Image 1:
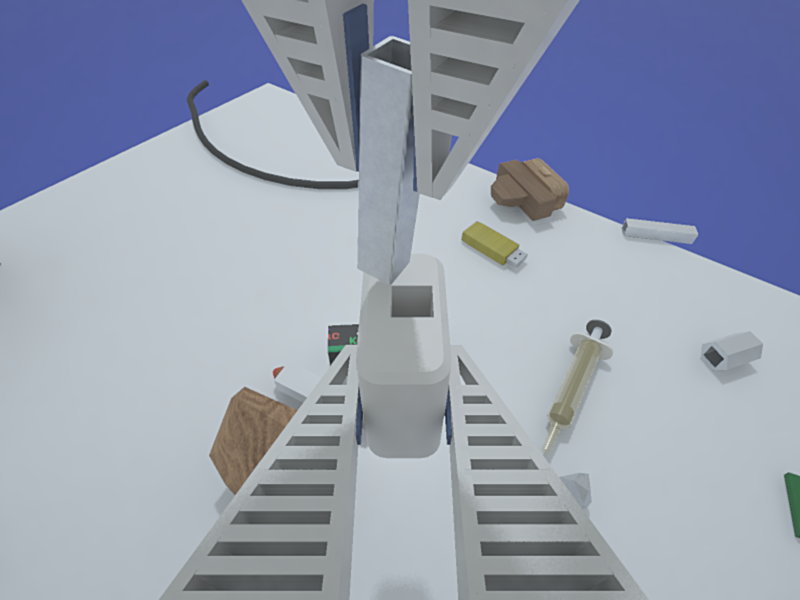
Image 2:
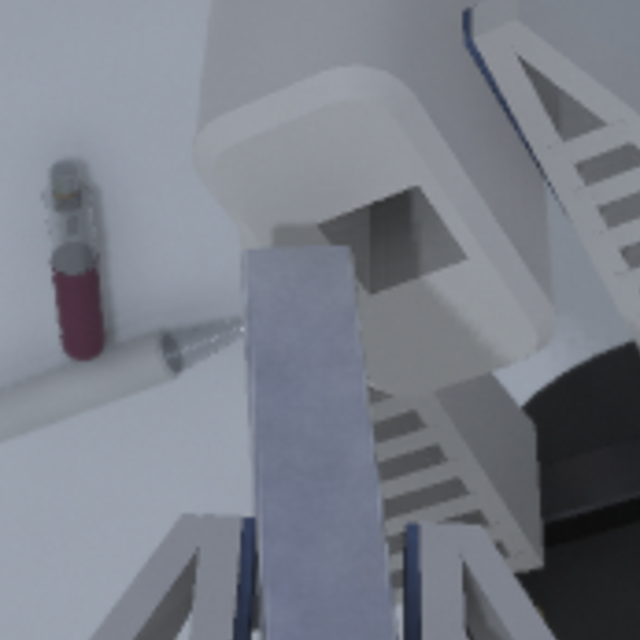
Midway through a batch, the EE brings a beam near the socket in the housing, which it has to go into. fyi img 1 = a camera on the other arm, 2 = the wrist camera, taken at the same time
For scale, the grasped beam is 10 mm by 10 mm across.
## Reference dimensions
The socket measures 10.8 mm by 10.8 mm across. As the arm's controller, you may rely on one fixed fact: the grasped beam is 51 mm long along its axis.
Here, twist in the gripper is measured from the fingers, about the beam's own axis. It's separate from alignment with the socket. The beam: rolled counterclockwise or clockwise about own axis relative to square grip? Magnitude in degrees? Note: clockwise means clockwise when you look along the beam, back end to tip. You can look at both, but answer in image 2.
0.0 deg

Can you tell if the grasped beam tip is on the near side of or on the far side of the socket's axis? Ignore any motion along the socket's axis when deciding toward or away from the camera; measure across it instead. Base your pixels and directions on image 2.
near side

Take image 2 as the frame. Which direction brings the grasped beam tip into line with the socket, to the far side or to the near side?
far side

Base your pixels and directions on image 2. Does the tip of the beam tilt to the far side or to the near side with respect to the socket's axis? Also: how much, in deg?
far side, 0.6 deg

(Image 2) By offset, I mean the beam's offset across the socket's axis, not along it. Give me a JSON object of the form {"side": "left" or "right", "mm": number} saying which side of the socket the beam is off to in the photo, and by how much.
{"side": "left", "mm": 9}

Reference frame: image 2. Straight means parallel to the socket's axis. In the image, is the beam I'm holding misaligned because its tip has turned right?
No

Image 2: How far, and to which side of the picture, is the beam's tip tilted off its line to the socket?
5.7° to the left

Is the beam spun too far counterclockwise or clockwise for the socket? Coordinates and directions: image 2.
Clockwise

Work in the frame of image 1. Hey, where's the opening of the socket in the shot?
[412, 301]

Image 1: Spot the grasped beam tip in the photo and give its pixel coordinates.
[383, 264]

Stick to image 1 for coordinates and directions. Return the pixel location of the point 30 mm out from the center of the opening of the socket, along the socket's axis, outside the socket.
[414, 205]

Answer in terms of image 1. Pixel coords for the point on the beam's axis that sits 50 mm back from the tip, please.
[401, 58]

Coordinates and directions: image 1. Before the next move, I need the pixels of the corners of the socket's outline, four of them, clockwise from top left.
[391, 285], [432, 285], [434, 317], [390, 317]

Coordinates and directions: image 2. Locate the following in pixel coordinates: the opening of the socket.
[393, 242]

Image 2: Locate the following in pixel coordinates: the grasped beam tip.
[296, 286]

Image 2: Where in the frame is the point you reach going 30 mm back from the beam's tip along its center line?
[319, 553]

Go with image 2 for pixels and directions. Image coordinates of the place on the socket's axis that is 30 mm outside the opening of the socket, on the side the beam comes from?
[393, 494]

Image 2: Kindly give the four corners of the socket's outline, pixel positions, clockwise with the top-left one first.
[315, 224], [418, 184], [469, 259], [369, 295]

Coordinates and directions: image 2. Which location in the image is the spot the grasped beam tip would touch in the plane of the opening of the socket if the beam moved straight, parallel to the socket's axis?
[299, 229]

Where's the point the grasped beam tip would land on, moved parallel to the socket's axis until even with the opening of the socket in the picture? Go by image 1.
[384, 285]

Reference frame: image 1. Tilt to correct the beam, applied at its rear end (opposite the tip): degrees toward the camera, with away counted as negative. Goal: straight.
-2.5°
